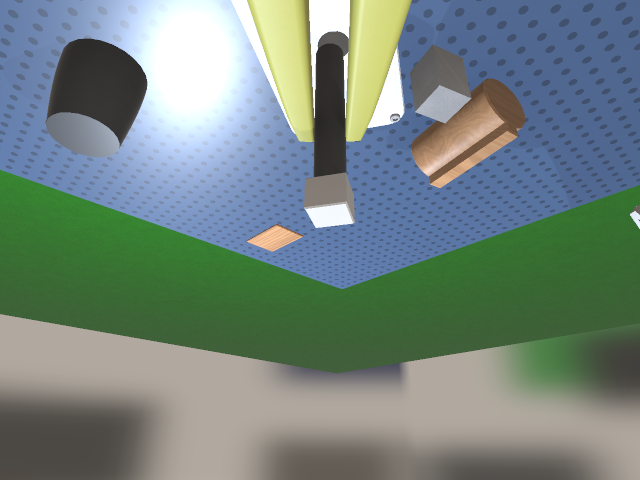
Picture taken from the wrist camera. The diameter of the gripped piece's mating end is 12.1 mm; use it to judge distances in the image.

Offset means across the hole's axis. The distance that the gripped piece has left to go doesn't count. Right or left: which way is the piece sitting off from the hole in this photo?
left
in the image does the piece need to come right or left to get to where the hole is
right
